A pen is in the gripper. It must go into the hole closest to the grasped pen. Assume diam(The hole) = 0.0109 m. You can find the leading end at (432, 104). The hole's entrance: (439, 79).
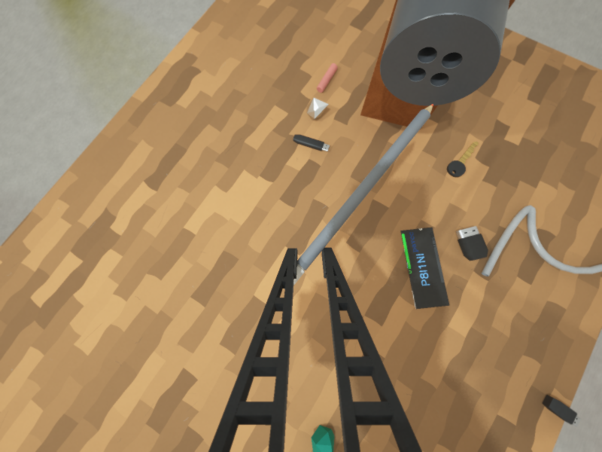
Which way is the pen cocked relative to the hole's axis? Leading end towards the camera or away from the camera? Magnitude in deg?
away, 9°
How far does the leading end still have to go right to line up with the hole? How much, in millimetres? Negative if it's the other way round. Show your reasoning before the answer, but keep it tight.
Leading end at (432, 104), hole at (439, 79)
Gap along the axis ≈ 21.9 mm
Pushed straight in, it lands at (439, 76)
Its miss has a component of 1.0 px left
Scale that way ≈ 1.66 px/mm
Offset = 1.0 / 1.66 = 0.6 mm
Answer: 0.6
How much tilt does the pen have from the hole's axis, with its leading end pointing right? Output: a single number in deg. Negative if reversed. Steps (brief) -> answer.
Leading end at (432, 104)
50 mm back along its center line: (388, 159)
If it were straight, that would be at (417, 173)
The difference has a component of 31.1 px left
At about 1.73 px/mm, that's 31.1 / 1.73 = 18.0 mm
Its back end leans asin(18.0 / 50) = 21° that way, so its leading end points right
Answer: 21
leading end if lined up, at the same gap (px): (433, 107)
